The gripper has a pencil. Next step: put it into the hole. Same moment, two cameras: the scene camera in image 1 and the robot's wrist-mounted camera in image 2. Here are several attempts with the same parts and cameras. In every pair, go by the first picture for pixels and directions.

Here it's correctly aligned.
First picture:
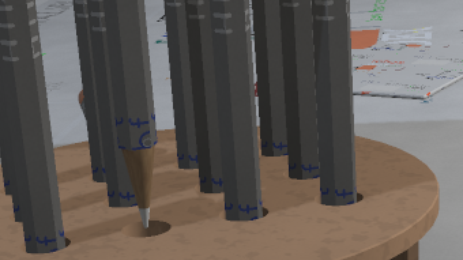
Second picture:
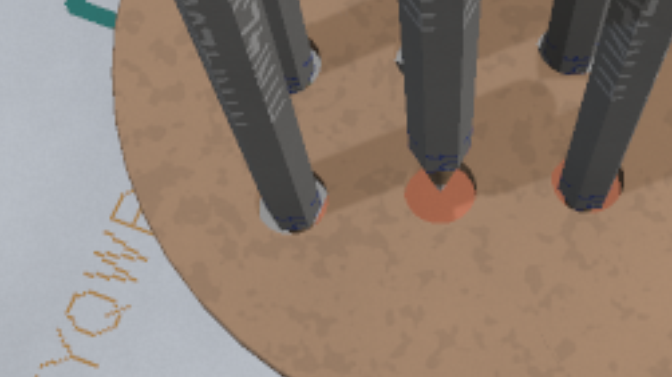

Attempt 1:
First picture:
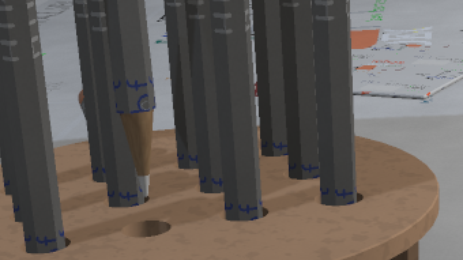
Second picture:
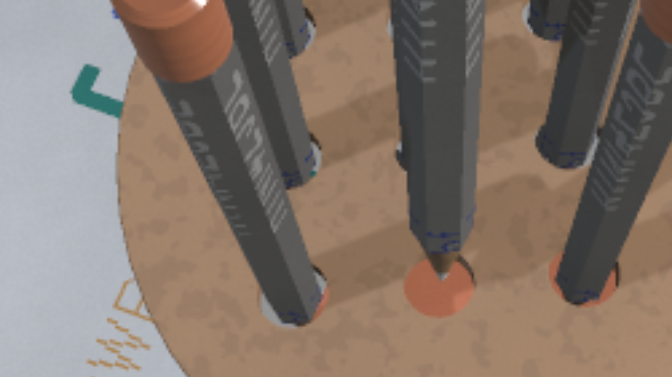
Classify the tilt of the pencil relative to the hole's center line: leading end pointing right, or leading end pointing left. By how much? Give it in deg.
right, 0.7°

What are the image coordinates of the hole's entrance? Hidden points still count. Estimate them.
(146, 228)

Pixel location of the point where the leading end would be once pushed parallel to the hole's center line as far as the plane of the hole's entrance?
(149, 230)

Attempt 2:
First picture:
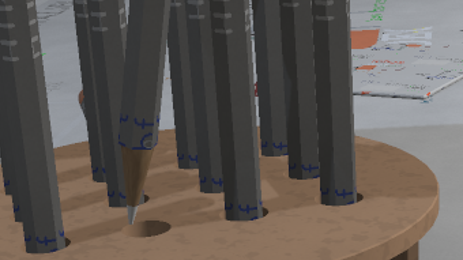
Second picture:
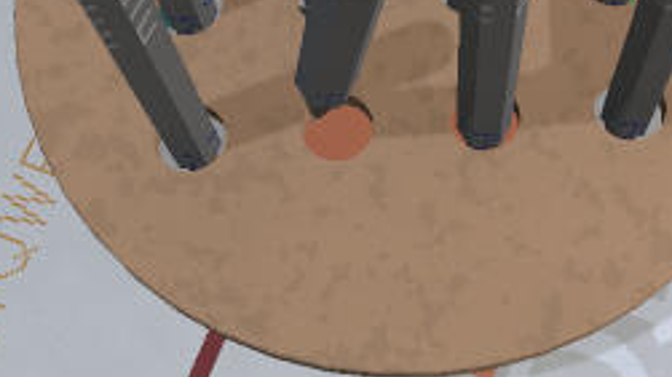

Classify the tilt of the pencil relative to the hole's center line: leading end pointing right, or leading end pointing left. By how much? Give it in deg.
left, 10.0°

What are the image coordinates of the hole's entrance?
(146, 228)

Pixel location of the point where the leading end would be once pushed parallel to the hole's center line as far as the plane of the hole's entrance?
(131, 229)

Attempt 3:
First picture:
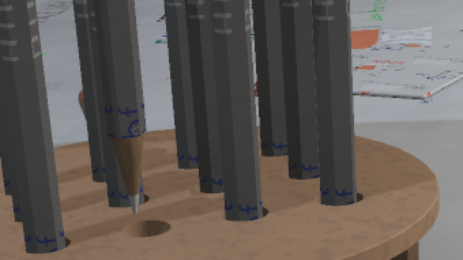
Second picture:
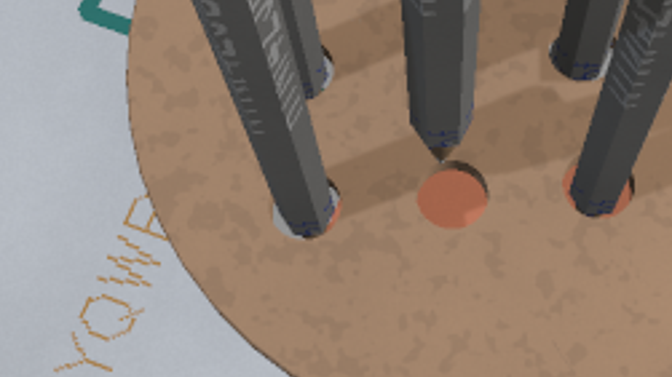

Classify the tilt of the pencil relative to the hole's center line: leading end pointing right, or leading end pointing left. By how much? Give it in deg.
left, 0.1°

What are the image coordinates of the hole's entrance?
(146, 228)

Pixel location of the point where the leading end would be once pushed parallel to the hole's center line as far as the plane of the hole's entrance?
(136, 223)

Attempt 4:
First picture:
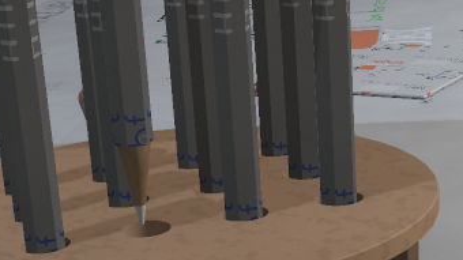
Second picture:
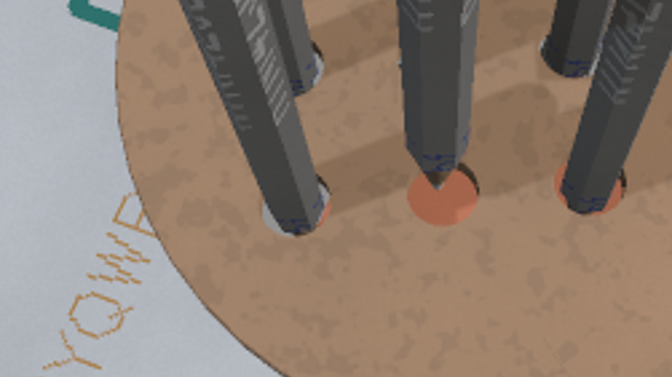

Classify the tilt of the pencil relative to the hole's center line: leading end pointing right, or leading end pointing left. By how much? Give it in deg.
left, 0.1°

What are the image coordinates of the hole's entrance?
(146, 228)

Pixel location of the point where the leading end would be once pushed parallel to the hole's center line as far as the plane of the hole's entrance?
(142, 229)
